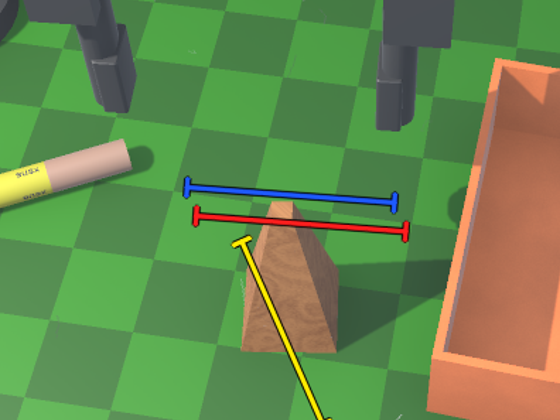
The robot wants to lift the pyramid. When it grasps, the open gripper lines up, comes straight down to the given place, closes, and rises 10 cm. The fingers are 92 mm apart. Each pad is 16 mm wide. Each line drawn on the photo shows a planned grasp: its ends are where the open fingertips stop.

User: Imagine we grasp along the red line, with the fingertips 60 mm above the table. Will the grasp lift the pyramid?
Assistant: Yes.
